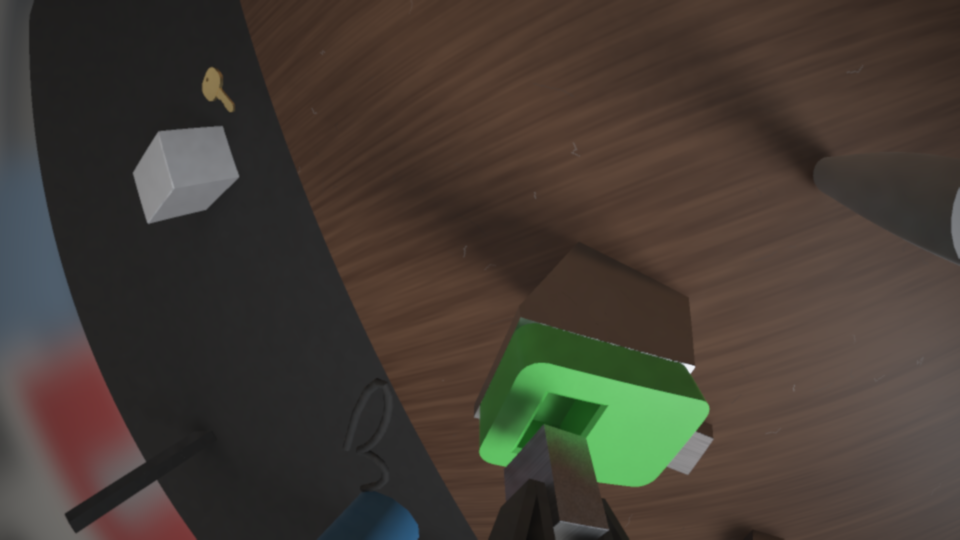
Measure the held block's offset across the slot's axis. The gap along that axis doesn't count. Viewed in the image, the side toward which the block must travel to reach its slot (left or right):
Right

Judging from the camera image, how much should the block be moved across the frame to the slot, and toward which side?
4.8 mm toward the right

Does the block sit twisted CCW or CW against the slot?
It sits twisted 8.7° CW.

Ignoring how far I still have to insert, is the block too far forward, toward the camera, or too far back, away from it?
It's too far forward.
